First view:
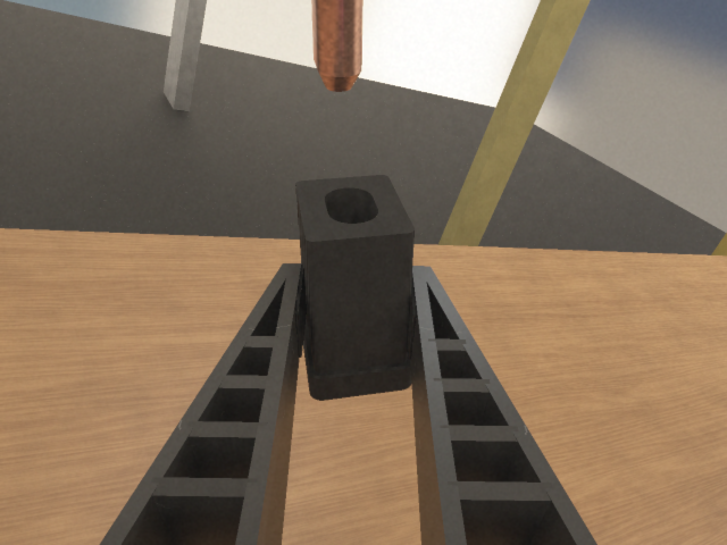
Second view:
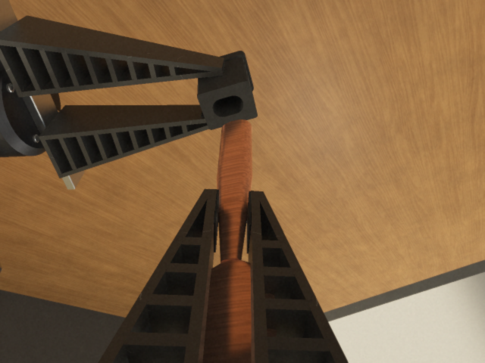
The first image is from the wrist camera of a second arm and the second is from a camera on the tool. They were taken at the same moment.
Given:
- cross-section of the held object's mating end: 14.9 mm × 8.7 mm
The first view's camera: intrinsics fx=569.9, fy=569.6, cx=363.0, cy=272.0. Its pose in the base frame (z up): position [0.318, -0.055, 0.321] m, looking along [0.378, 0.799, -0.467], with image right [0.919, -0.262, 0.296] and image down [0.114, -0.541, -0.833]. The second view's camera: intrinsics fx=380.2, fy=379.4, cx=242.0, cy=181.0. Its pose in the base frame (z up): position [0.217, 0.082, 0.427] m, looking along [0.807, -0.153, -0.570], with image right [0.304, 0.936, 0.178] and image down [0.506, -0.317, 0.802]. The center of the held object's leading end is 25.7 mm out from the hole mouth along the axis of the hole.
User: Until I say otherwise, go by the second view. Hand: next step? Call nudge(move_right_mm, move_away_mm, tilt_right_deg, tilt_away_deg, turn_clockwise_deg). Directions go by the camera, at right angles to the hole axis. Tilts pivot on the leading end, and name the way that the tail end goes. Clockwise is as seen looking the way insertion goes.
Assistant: nudge(-3.3, 2.5, 5, -1, 1)

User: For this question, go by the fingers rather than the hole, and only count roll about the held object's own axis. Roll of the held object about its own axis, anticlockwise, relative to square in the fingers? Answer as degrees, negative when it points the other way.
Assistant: 18
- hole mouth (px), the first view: (350, 204)
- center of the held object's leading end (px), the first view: (337, 83)
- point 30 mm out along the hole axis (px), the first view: (348, 65)
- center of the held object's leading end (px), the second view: (236, 124)
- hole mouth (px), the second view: (228, 106)
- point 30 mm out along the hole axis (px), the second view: (231, 134)
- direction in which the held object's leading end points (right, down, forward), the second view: [0.01, -0.63, 0.77]
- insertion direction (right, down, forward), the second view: [-0.08, -0.61, 0.79]
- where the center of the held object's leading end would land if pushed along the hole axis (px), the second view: (233, 101)
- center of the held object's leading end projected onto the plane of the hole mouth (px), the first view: (340, 197)
